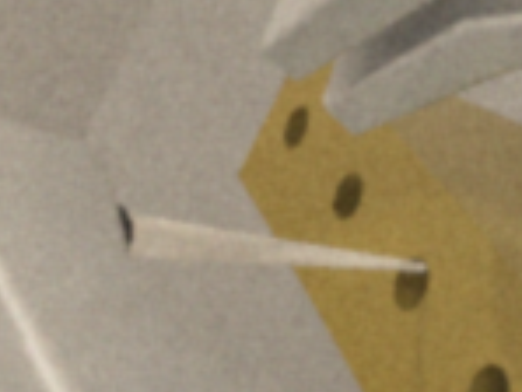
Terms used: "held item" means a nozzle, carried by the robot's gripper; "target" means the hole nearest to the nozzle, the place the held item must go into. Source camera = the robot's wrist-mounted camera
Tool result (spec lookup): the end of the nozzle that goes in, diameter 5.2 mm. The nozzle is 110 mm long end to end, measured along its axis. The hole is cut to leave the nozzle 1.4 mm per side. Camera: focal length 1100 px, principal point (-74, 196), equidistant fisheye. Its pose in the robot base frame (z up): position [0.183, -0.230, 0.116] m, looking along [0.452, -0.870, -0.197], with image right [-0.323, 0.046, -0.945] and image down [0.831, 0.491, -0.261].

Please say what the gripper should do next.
Tilt the nozzle's tail end 9° toward the top of the picture and 2° away from the viewer, pivoting on its leading end. Move the nozzle 2.8 mm toward the bottom of the picture and 2.1 mm away from the viewer. Then push it straight in.
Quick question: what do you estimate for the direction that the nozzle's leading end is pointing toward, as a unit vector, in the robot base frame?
[-0.12, -0.09, -0.99]
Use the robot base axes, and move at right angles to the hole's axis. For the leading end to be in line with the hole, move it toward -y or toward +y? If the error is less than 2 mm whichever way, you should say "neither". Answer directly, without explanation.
neither
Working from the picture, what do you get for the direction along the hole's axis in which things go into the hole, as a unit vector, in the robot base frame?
[0.00, 0.00, -1.00]
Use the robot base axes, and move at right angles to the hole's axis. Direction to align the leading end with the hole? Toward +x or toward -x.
+x
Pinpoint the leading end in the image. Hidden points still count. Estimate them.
(423, 267)
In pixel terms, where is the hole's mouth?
(410, 284)
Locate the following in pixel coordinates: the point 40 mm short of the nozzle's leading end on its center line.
(172, 240)
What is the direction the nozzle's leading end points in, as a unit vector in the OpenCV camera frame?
[0.97, 0.11, 0.22]
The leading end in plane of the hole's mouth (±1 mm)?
Yes
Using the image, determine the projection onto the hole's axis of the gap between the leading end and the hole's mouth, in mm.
0.2 mm
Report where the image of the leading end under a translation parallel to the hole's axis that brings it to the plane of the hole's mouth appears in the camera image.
(424, 267)
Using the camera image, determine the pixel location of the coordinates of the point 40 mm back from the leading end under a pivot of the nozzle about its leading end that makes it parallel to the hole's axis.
(178, 192)
